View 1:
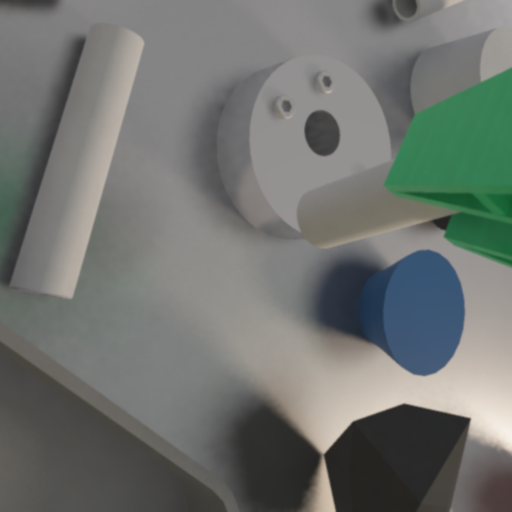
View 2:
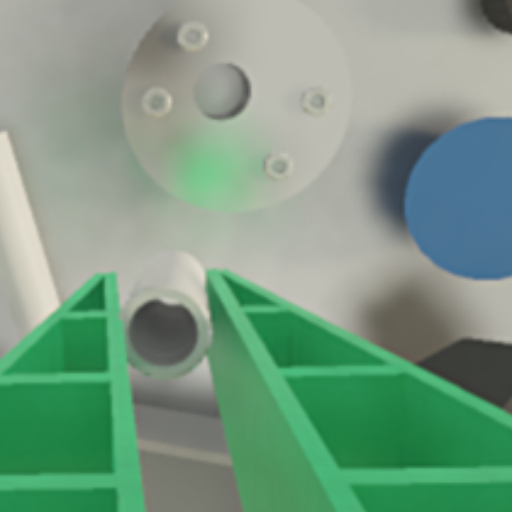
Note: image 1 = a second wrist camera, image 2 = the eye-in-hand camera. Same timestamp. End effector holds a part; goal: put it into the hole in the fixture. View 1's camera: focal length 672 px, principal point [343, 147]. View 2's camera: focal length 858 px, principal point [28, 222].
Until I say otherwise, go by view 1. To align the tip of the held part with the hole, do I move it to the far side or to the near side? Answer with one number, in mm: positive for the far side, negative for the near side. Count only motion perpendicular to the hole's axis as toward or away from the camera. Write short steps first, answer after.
Tip at [320, 218], hole at [322, 133]
Gap along the axis ≈ 31.0 mm
Pushed straight in, it lands at [234, 223]
Its miss has a component of 99.0 px to the near side
Scale that way ≈ 3.21 px/mm
Offset = 99.0 / 3.21 = 30.8 mm
=> 30.8
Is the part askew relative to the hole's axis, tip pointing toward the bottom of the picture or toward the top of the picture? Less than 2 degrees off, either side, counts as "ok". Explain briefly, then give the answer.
Tip at [320, 218]
10 mm back along its center line: [354, 207]
If it were straight, that would be at [354, 216]
The difference has a component of 8.7 px toward the top of the picture
At about 5.31 px/mm, that's 8.7 / 5.31 = 1.6 mm
Its back end leans asin(1.6 / 10) = 9° that way, so its tip points toward the bottom of the picture
=> down
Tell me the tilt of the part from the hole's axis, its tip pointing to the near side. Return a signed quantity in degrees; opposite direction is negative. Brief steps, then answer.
If it were straight, the part would be seen about 40° from end-on
It's seen about 42° from end-on
Its back end leans 42 - 40 = 2° to the far side, so its tip points to the near side
=> 2
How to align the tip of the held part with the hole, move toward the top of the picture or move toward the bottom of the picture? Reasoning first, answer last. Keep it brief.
Tip at [320, 218], hole at [322, 133]
Gap along the axis ≈ 31.0 mm
Pushed straight in, it lands at [234, 223]
Its miss has a component of 77.0 px toward the bottom of the picture
Scale that way ≈ 4.01 px/mm
Offset = 77.0 / 4.01 = 19.2 mm
=> up
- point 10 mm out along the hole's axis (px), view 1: [348, 127]
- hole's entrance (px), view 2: [222, 91]
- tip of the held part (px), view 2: [173, 281]
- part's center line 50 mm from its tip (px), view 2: [165, 322]
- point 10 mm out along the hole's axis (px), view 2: [227, 94]
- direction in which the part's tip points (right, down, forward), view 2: [0.19, -0.04, 0.98]
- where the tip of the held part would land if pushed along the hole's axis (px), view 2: [166, 245]
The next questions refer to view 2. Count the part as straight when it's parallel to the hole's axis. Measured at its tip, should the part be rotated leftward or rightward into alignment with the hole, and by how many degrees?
Leftward, 4°
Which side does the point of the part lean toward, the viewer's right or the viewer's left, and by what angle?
The viewer's right, 4°
